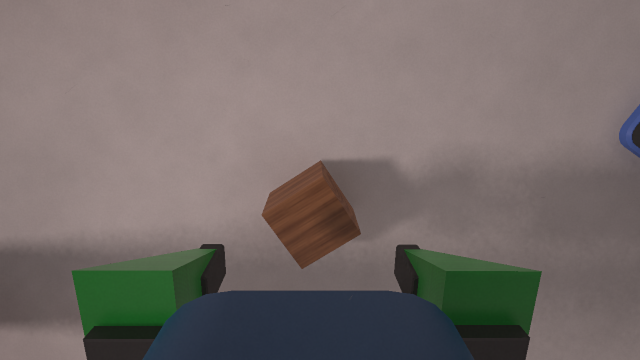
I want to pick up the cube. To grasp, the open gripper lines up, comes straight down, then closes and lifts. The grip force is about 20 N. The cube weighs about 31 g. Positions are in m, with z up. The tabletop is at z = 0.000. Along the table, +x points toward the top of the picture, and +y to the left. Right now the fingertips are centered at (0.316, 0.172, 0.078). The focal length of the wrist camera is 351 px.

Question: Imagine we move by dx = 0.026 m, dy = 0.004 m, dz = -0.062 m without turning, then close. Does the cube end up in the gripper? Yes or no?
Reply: No

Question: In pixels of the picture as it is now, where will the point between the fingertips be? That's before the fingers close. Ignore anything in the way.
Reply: (302, 162)

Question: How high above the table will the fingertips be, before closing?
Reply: 0.016 m
